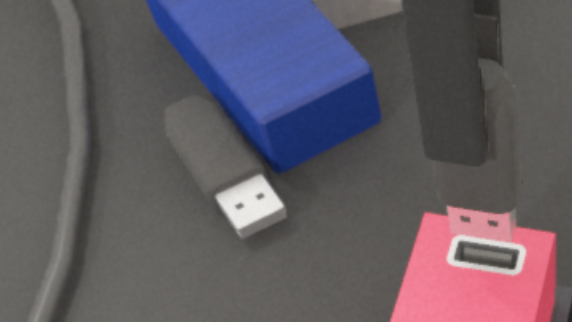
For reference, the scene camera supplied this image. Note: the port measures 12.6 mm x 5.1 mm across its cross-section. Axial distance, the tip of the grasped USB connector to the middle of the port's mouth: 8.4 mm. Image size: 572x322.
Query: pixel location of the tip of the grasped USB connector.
[483, 229]
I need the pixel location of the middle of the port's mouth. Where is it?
[486, 255]
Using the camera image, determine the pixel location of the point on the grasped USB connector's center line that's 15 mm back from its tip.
[478, 180]
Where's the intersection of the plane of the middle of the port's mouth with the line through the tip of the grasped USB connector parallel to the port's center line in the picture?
[486, 254]
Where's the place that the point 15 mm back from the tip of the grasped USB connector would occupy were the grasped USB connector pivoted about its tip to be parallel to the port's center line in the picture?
[479, 180]
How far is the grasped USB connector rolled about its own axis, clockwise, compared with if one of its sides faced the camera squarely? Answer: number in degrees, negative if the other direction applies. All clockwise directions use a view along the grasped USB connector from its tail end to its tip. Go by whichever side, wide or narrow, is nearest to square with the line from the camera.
17
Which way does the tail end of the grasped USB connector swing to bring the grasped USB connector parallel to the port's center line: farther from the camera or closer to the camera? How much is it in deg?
0°
